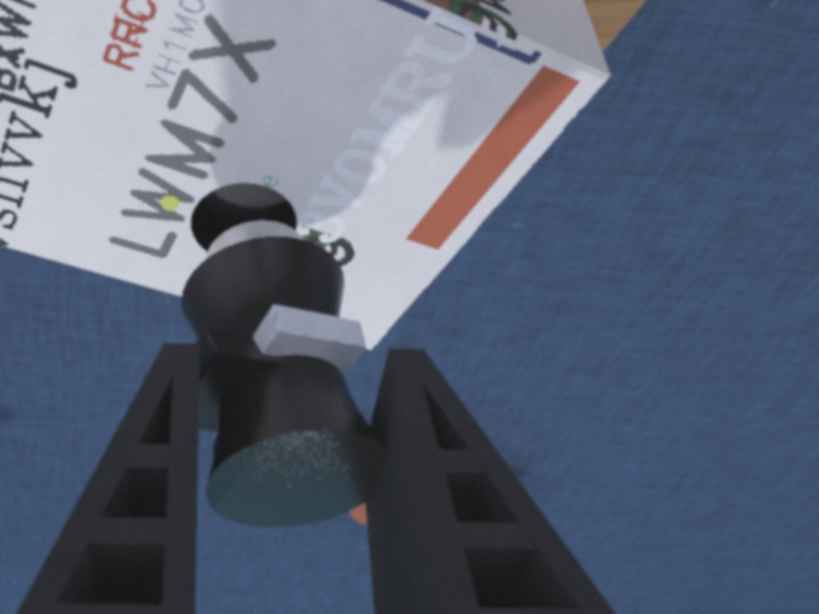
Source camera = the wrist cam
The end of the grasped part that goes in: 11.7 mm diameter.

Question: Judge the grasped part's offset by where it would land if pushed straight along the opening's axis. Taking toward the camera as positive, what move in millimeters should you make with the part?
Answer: -1.0 mm
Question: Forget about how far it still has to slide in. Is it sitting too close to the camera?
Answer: Yes
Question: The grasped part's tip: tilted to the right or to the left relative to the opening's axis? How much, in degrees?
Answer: 7° left
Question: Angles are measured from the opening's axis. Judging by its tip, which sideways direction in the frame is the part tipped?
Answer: Left
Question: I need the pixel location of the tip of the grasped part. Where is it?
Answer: [256, 258]
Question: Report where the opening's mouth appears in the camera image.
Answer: [243, 224]
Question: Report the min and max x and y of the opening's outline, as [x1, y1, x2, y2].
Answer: [190, 183, 297, 262]
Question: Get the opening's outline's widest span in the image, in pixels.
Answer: 107
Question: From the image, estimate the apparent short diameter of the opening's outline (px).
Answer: 79
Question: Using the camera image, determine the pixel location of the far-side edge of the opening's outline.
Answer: [244, 262]
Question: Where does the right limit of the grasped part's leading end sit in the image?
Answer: [305, 252]
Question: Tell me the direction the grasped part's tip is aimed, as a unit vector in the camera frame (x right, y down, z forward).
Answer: [-0.13, -0.84, 0.53]
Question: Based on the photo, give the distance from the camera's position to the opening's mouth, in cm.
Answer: 11.1 cm
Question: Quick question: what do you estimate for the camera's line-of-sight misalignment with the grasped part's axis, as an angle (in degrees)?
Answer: 47
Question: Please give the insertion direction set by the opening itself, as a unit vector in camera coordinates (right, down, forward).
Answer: [-0.01, -0.84, 0.55]
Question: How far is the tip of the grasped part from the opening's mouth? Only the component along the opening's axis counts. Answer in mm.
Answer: 6.3 mm
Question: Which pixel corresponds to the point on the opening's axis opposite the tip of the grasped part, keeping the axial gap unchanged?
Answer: [244, 264]
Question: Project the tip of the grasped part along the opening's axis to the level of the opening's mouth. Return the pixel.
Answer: [254, 218]
